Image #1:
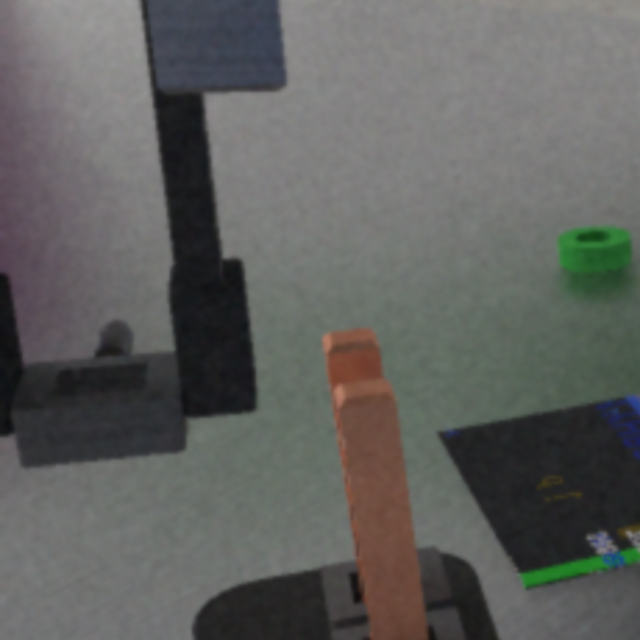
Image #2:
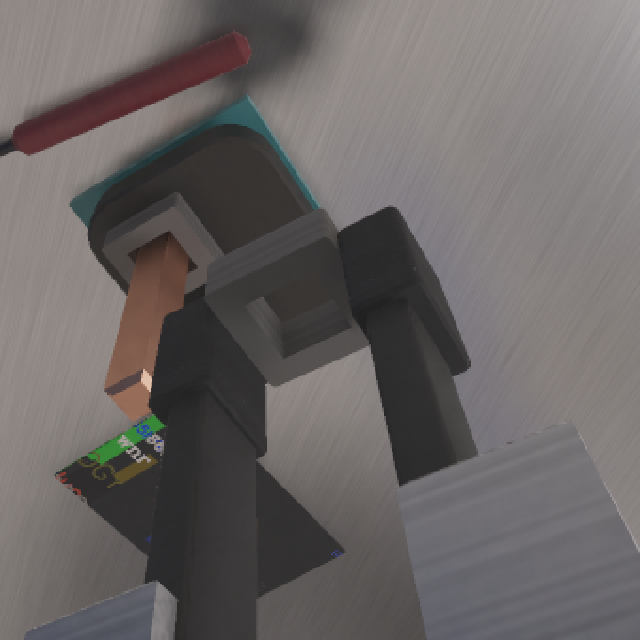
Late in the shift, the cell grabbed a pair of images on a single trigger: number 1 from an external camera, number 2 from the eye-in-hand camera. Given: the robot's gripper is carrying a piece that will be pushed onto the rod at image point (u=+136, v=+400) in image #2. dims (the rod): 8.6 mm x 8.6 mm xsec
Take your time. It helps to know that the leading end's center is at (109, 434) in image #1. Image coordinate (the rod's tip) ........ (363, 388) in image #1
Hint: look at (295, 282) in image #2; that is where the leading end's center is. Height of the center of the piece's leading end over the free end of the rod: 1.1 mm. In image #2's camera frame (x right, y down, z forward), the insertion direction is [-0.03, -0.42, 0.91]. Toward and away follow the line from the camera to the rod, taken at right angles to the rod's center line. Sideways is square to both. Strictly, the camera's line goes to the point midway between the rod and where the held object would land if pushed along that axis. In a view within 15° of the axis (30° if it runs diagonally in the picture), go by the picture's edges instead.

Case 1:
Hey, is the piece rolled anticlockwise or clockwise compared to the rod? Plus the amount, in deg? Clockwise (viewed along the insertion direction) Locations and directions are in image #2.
clockwise, 1°

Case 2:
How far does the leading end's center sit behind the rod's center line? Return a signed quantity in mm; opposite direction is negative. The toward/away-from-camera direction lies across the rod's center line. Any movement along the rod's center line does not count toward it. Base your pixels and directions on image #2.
-26.1

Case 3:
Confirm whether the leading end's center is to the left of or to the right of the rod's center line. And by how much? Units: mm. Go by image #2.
right, 25.6 mm

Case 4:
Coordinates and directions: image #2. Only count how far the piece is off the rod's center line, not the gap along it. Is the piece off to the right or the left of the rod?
It's off to the right.

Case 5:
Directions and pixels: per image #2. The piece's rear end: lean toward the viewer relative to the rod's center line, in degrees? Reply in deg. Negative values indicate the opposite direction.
-4

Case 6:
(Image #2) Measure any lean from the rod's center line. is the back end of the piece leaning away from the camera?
yes

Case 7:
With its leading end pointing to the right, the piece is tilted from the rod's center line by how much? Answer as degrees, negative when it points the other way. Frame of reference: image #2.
1

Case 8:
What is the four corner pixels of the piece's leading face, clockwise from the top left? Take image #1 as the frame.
(35, 417), (189, 403), (186, 452), (19, 469)

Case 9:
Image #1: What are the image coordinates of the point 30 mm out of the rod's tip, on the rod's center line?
(337, 203)

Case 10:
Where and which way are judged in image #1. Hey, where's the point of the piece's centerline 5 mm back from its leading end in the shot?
(104, 402)

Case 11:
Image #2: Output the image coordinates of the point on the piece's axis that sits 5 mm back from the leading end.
(297, 302)

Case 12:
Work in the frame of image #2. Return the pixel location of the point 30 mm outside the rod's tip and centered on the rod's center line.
(108, 550)

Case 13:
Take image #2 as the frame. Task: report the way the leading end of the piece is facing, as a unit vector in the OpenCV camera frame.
[-0.01, -0.47, 0.88]

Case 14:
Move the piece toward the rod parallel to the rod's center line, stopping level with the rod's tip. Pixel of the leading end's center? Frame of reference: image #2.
(295, 279)

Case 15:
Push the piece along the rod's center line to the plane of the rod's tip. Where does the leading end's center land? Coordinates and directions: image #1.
(110, 441)
